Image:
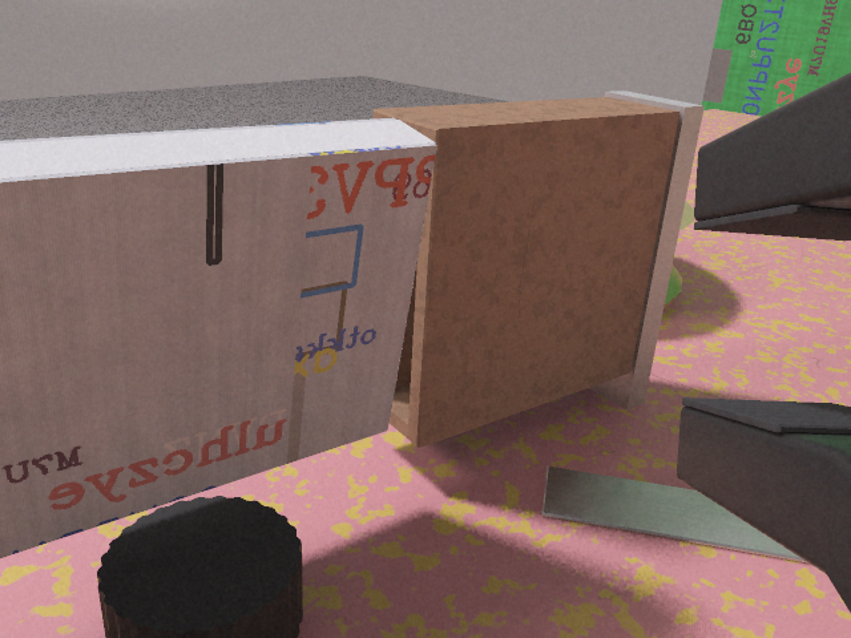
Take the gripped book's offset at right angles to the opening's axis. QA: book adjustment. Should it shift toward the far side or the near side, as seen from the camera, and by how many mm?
Far side, 16.3 mm
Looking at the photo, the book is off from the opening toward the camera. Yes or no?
Yes
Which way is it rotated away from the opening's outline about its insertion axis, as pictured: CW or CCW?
CW
